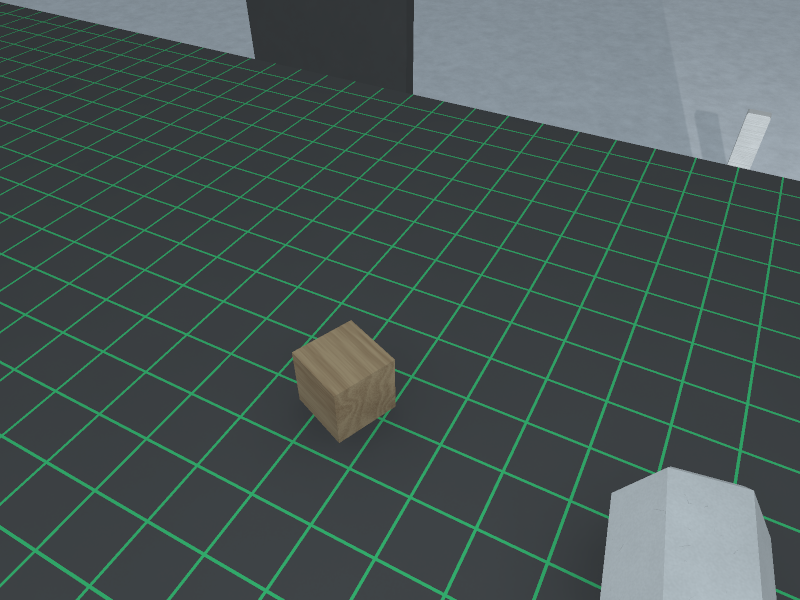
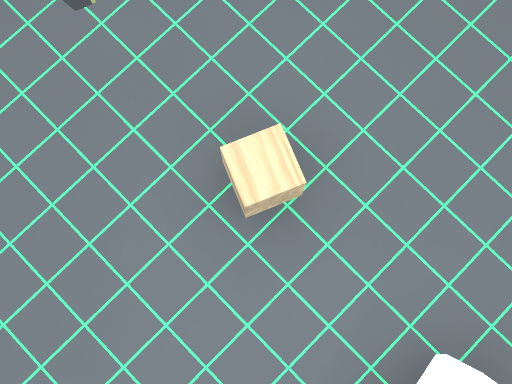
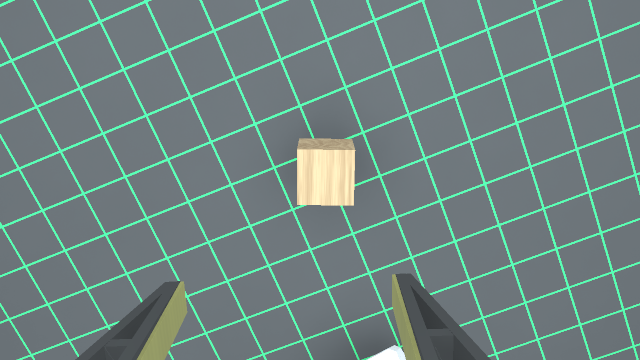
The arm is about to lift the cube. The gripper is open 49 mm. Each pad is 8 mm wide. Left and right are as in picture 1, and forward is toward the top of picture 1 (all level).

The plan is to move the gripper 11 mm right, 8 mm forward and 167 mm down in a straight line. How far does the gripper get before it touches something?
All the way
